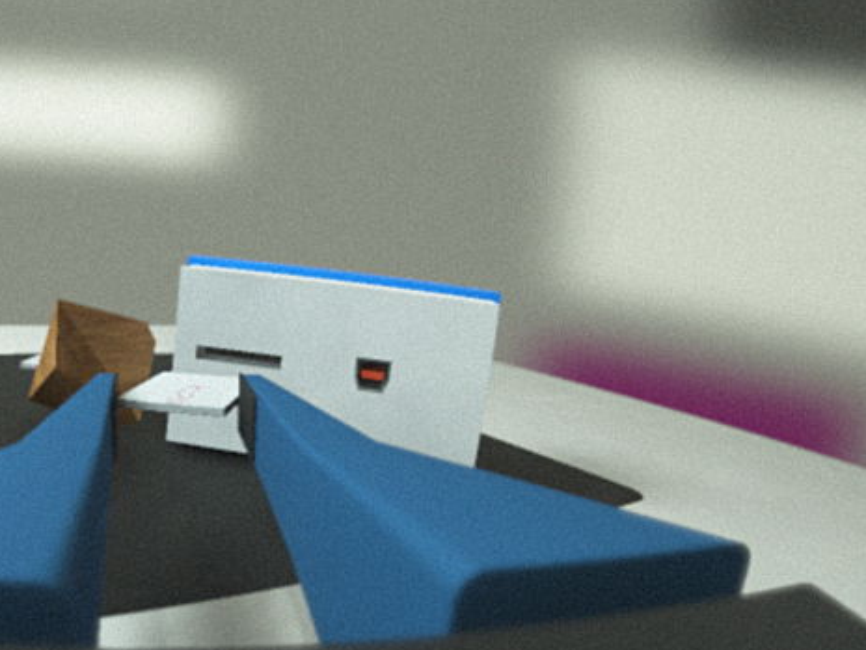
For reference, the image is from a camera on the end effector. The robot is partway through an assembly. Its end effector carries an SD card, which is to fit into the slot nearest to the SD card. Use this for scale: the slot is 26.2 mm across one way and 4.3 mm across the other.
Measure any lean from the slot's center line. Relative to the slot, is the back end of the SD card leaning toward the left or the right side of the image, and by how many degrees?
Toward the left side, 2 degrees
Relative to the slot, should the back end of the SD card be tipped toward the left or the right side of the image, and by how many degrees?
Toward the right side, 2 degrees
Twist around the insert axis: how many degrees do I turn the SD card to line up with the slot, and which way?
4°, clockwise
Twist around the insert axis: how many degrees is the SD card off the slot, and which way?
4°, counterclockwise
